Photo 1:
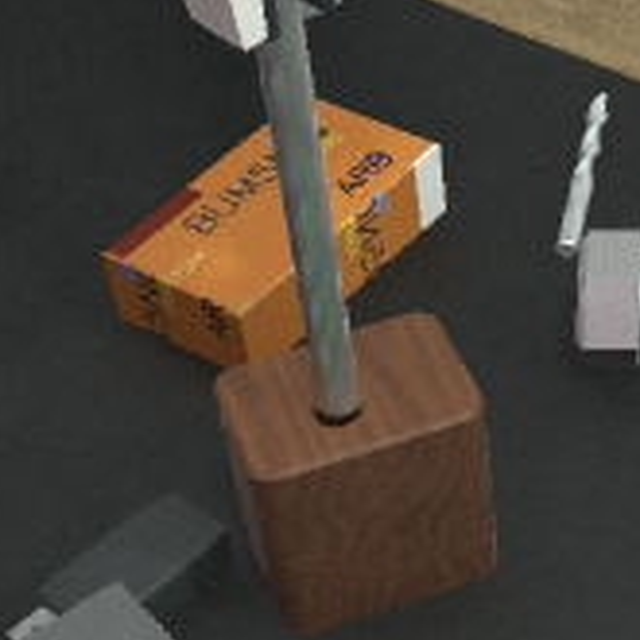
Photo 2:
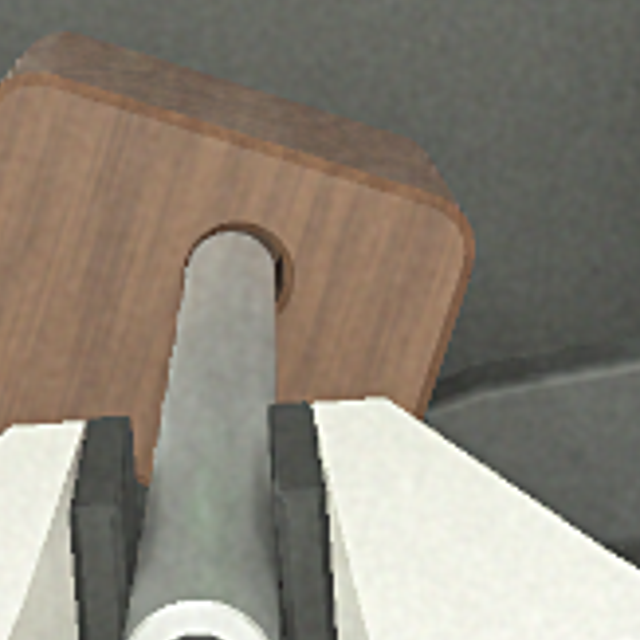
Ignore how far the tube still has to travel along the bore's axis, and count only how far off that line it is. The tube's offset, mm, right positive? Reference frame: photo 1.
0.7 mm
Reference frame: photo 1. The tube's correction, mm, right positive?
-0.7 mm
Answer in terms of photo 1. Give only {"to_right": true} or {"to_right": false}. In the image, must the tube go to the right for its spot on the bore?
{"to_right": false}
